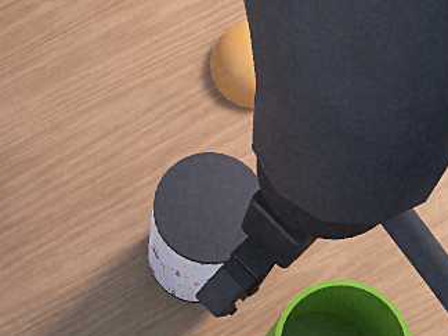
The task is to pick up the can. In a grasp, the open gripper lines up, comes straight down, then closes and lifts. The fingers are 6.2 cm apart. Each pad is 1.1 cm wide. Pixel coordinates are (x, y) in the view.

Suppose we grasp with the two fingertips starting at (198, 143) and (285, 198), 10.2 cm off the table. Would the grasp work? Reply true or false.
false
